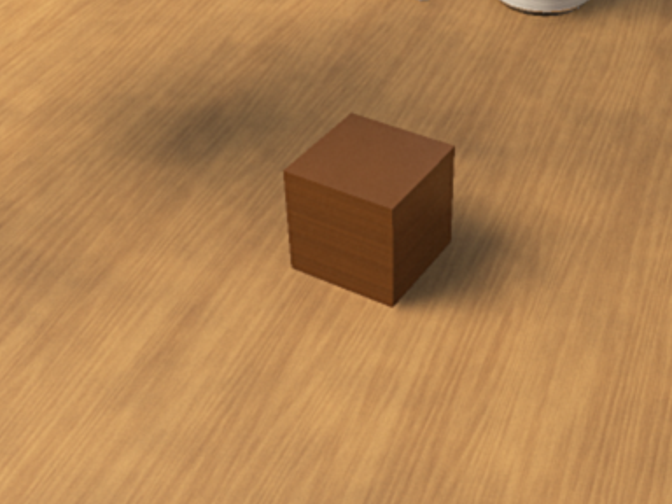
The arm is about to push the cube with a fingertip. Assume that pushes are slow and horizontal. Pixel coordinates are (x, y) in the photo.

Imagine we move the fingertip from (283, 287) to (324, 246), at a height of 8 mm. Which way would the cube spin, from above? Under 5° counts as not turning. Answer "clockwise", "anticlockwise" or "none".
clockwise
